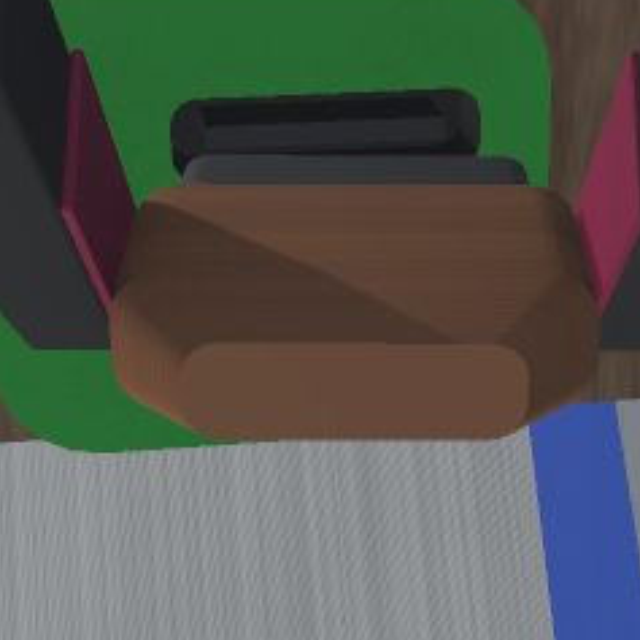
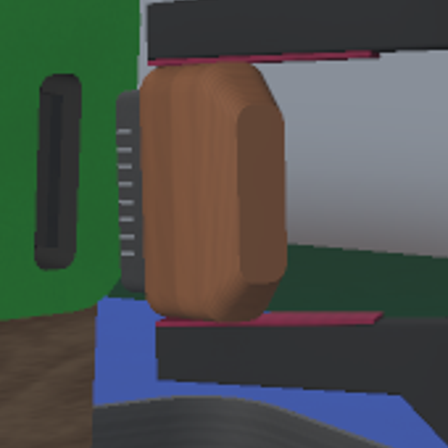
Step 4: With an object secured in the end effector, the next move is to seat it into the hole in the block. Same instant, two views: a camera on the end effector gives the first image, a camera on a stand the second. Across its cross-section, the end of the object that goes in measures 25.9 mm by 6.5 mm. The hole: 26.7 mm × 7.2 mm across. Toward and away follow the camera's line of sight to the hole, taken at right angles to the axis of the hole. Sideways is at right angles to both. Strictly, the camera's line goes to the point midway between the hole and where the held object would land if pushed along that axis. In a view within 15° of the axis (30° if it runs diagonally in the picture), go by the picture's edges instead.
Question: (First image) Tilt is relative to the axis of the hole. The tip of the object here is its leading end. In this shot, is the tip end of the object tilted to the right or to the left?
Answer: It's tilted to the right.

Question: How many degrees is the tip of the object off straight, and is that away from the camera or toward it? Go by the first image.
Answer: 4.7°, toward the camera

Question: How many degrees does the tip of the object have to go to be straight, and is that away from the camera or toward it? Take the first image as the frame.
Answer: 4.7°, away from the camera
